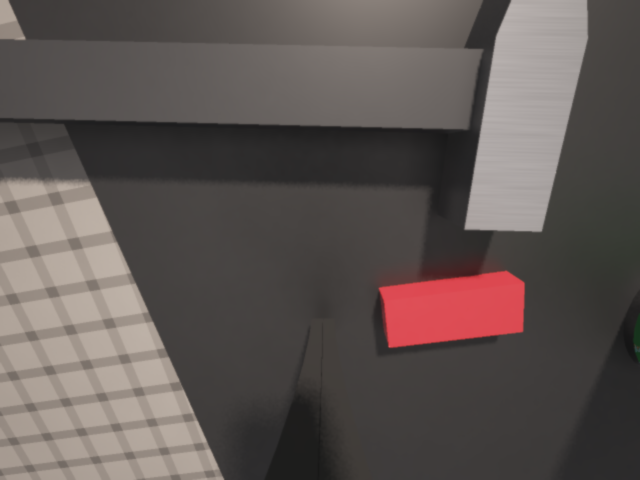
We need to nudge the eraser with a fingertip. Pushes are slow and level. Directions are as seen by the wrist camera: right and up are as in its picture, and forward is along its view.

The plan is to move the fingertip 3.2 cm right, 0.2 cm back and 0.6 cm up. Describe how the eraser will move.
It slides along with almost no turn.

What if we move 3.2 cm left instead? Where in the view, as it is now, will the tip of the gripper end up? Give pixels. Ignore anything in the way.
(254, 332)
